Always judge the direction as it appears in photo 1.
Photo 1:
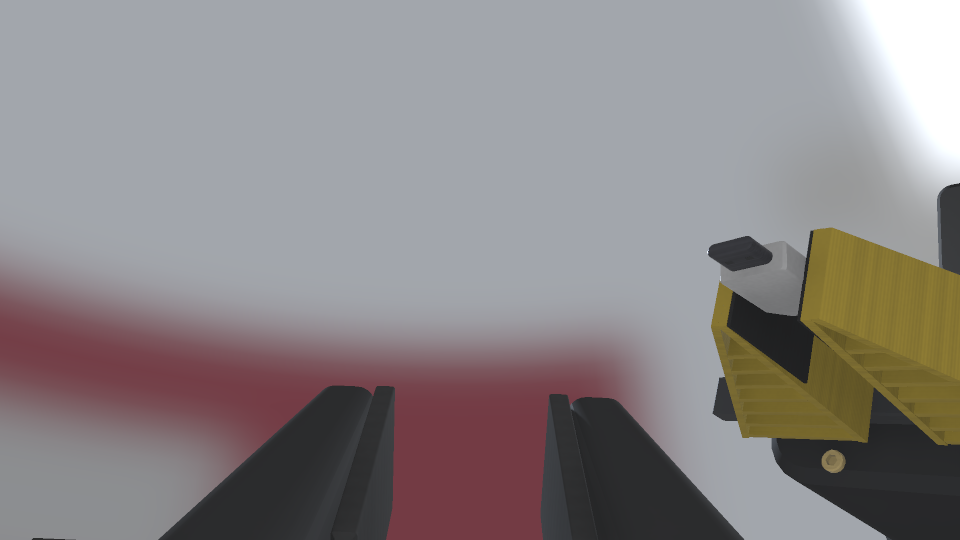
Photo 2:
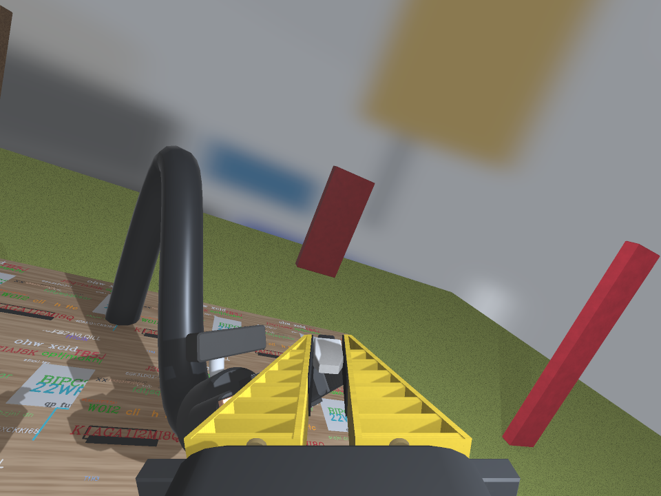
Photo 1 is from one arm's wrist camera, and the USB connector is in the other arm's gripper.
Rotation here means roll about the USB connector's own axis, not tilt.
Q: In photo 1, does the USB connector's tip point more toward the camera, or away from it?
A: toward
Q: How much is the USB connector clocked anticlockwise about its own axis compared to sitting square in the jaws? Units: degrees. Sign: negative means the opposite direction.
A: +6.4
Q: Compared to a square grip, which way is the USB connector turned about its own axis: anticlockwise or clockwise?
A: anticlockwise
